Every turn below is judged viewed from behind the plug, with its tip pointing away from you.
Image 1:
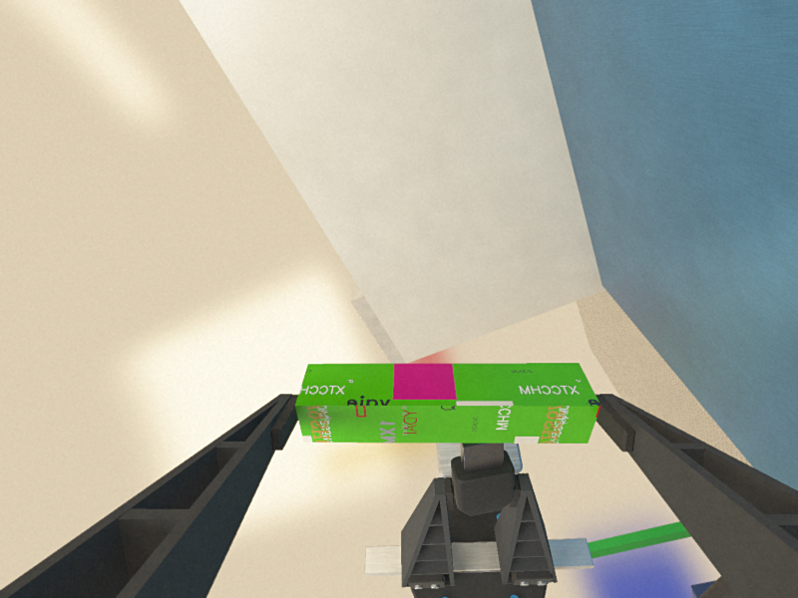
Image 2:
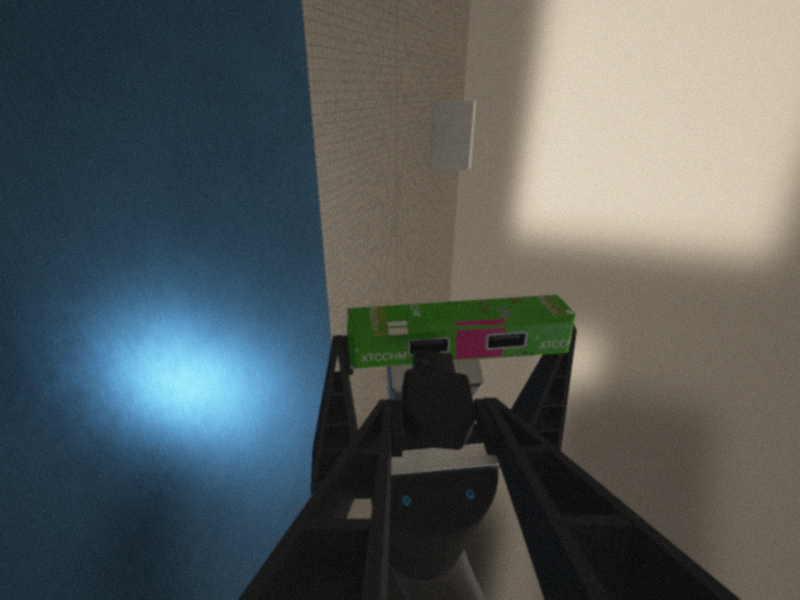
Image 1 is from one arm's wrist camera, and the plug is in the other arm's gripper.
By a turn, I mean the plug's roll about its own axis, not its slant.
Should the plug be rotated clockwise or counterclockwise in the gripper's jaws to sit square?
counterclockwise
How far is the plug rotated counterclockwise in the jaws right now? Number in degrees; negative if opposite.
-9
